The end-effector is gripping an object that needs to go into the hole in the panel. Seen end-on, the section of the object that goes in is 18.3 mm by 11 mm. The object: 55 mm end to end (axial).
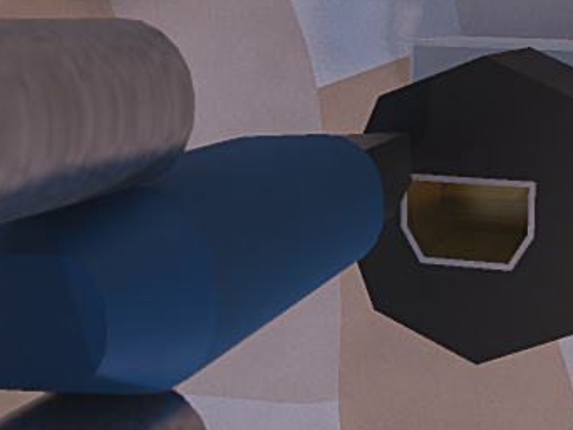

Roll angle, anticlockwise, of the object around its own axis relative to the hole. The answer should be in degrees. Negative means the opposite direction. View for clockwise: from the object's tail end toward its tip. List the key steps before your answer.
Across its tip, its midline runs from (345, 134) to (350, 215)
Matched to the hole, that would run from (349, 134) to (347, 214)
So it's rolled about 5° anticlockwise
Answer: 5
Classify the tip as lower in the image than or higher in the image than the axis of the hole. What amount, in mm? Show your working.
Tip at (348, 174), hole at (466, 222)
Gap along the axis ≈ 14.8 mm
Pushed straight in, it lands at (389, 156)
Its miss has a component of 62.8 px toward the top of the picture
Scale that way ≈ 6.55 px/mm
Offset = 62.8 / 6.55 = 9.6 mm
Answer: Higher, 9.6 mm
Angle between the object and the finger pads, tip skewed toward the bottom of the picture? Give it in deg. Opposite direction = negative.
0
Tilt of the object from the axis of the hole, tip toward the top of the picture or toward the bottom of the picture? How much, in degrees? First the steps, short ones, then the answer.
Tip at (348, 174)
50 mm back along its center line: (67, 299)
If it were straight, that would be at (67, 299)
The difference has a component of 0.0 px toward the top of the picture
At about 12.94 px/mm, that's 0.0 / 12.94 = 0.0 mm
Its tail end leans asin(0.0 / 50) = 0° that way
Answer: 0°
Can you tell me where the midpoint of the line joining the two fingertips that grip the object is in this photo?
(114, 280)
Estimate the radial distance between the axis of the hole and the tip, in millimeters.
15.5 mm
